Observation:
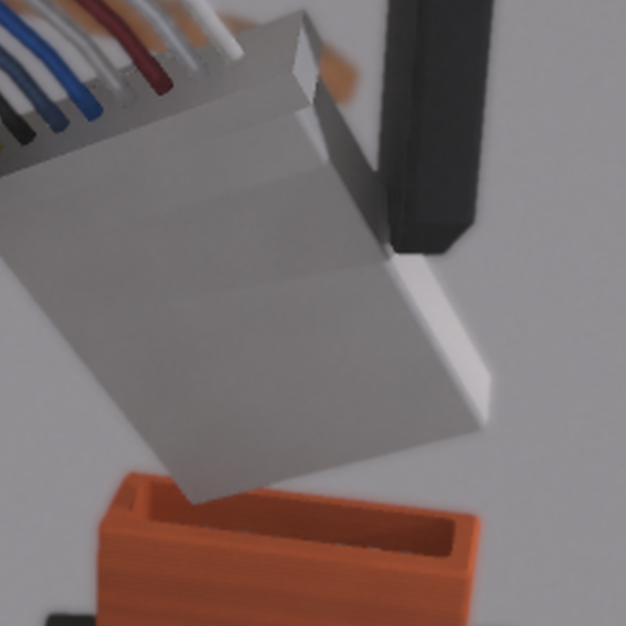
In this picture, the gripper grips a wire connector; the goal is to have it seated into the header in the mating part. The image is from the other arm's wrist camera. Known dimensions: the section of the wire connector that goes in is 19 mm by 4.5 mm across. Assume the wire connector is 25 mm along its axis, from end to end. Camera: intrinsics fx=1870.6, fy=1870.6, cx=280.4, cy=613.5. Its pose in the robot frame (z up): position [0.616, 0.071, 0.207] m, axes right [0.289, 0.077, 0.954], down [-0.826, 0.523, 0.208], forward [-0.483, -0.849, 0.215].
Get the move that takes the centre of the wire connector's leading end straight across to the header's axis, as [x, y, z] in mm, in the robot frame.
[-0.6, -1.0, -2.3]

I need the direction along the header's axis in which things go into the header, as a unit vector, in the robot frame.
[-0.97, 0.00, 0.24]

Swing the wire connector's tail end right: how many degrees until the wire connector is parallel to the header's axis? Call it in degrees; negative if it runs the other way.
29

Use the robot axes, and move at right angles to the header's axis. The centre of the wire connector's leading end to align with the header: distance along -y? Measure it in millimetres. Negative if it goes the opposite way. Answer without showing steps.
1.0

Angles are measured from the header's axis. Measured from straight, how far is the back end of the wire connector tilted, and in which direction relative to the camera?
20°, toward the camera

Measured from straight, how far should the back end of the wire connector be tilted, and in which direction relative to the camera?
20°, away from the camera

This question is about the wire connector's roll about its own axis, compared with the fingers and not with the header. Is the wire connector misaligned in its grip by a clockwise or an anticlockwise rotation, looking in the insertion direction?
Clockwise

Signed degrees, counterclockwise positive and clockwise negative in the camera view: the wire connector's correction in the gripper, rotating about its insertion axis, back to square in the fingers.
9°

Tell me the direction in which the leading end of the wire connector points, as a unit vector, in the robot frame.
[-0.68, -0.23, 0.70]
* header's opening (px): (292, 518)
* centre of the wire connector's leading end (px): (339, 443)
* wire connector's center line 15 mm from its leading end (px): (215, 260)
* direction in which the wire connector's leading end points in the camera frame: [0.45, 0.58, 0.67]
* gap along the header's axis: 5.5 mm
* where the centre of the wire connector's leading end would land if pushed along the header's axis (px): (332, 526)
